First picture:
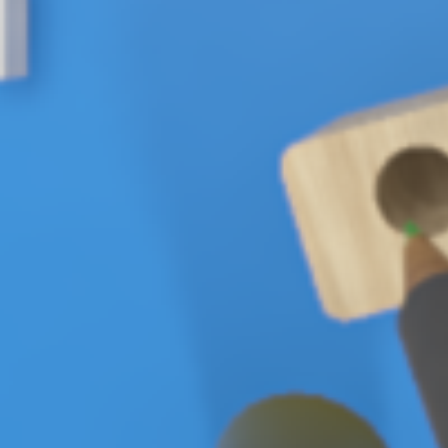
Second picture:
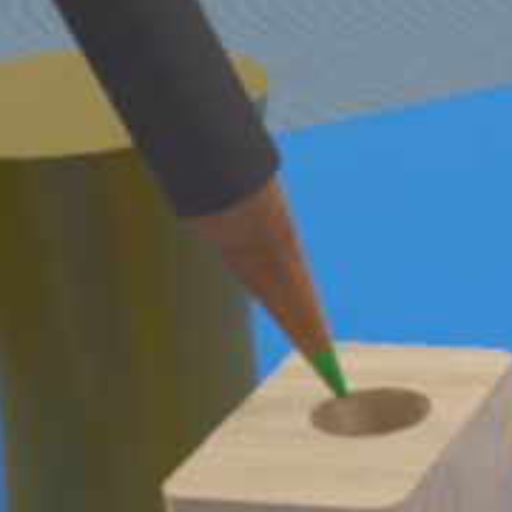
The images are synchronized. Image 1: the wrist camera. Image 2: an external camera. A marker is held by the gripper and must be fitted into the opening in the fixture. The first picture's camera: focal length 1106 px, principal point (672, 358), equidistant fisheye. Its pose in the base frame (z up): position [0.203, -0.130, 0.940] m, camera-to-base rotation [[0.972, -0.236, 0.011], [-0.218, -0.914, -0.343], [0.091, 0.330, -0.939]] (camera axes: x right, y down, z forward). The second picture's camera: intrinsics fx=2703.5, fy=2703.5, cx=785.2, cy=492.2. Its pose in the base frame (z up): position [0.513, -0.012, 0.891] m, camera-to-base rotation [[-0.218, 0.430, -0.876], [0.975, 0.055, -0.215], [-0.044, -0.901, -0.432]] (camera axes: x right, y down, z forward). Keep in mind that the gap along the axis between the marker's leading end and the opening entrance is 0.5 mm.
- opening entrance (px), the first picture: (421, 192)
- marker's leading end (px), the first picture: (409, 226)
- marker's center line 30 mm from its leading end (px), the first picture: (438, 293)
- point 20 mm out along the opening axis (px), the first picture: (406, 213)
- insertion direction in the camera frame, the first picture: [-0.09, -0.33, 0.94]
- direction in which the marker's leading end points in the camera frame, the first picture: [-0.37, -0.48, 0.79]
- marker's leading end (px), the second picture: (343, 396)
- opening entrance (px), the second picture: (371, 411)
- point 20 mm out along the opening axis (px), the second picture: (356, 287)
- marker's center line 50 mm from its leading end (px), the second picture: (192, 122)
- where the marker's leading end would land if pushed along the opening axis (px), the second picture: (343, 399)
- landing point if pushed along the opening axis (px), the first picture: (409, 226)

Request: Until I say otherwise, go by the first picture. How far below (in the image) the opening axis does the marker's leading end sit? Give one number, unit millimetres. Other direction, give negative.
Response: +6.6

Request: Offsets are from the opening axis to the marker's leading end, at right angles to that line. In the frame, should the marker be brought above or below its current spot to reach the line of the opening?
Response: Above

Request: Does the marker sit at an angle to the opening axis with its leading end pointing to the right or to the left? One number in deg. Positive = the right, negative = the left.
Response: -16

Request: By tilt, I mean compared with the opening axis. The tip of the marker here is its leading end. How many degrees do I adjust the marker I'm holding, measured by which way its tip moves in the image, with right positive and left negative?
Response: 16°

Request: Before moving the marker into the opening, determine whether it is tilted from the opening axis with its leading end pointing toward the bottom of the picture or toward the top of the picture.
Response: up

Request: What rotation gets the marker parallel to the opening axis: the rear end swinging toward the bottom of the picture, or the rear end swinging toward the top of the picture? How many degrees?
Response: up, 11°
